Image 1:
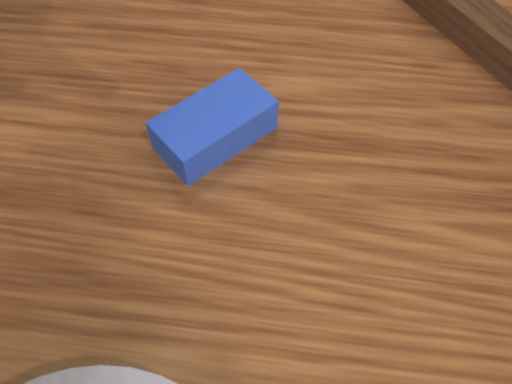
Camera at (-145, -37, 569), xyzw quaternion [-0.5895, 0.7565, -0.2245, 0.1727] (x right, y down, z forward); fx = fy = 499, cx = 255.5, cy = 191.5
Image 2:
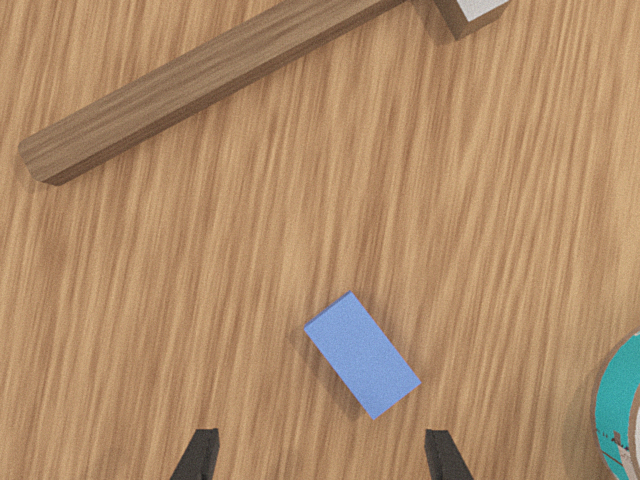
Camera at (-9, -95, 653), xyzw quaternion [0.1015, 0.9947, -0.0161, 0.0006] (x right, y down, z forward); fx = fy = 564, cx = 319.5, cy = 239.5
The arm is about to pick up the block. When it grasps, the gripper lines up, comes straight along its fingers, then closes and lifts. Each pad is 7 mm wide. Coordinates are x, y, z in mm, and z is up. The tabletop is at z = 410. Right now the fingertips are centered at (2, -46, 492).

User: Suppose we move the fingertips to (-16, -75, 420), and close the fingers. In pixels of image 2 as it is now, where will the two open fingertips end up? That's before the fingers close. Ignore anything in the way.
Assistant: (280, 302) and (421, 302)

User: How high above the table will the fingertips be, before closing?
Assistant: 10 mm

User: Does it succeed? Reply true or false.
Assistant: false

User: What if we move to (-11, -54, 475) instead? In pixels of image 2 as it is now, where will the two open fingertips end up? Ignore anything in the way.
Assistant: (264, 384) and (449, 384)

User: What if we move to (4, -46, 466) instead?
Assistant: (227, 412) and (404, 413)

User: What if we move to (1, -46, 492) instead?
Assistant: (221, 435) and (426, 436)
